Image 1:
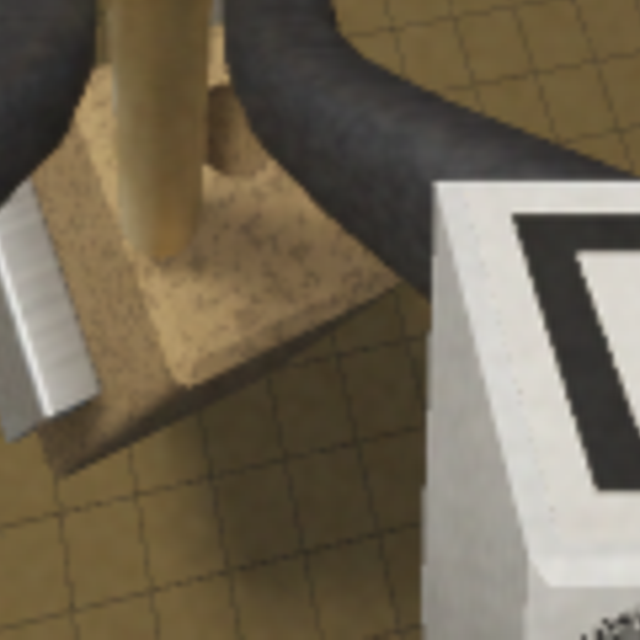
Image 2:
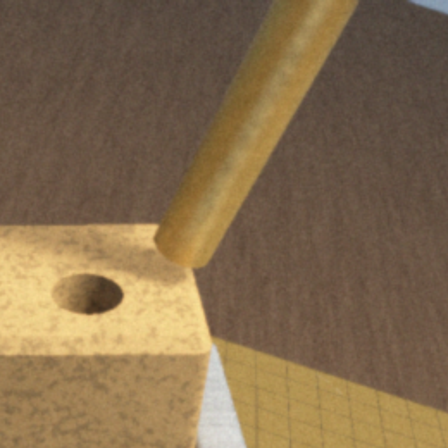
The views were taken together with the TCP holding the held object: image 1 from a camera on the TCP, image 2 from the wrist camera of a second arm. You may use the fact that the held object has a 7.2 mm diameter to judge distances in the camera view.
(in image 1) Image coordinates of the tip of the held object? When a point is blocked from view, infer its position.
[159, 212]
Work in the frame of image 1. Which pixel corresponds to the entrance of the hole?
[232, 129]
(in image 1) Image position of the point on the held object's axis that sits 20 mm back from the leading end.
[159, 129]
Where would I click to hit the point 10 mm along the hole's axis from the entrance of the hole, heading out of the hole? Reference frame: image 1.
[271, 91]
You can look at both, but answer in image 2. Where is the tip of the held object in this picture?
[181, 247]
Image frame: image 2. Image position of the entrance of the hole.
[87, 293]
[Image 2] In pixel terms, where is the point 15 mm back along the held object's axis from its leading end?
[239, 141]
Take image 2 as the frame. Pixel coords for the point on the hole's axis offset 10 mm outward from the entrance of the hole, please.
[91, 217]
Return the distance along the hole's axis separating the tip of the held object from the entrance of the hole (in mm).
3.4
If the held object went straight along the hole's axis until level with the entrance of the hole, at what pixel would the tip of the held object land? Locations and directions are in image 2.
[178, 271]
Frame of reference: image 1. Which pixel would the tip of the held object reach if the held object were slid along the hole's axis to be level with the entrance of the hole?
[148, 224]
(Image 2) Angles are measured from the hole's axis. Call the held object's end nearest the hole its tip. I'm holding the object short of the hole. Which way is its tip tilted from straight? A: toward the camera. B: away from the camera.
B
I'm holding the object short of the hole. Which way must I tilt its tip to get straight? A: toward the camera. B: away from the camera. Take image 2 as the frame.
A
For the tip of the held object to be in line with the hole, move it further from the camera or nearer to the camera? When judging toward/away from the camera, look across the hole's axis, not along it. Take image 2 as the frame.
Nearer
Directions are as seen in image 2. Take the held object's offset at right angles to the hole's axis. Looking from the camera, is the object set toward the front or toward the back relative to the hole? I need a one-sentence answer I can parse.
It is set toward the back.
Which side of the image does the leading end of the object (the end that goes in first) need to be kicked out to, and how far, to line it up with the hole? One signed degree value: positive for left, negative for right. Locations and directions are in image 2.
-17°
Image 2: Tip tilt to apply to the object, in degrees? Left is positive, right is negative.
-17°
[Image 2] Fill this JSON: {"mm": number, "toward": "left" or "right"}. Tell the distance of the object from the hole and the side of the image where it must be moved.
{"mm": 10.5, "toward": "left"}
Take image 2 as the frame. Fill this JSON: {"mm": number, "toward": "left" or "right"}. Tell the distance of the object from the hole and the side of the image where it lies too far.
{"mm": 10.5, "toward": "right"}
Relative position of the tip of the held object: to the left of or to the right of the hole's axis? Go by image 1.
Left
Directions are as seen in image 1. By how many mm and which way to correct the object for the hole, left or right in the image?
8.3 mm right
